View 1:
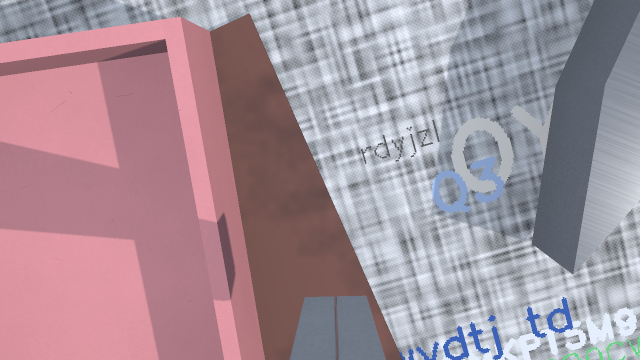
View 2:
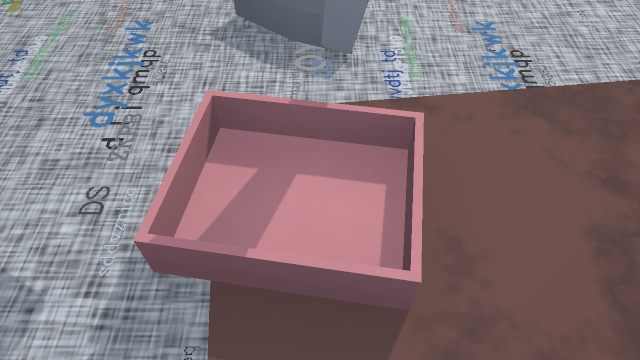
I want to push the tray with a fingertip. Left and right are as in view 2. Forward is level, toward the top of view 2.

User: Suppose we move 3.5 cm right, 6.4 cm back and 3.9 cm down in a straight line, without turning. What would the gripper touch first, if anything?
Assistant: The tray
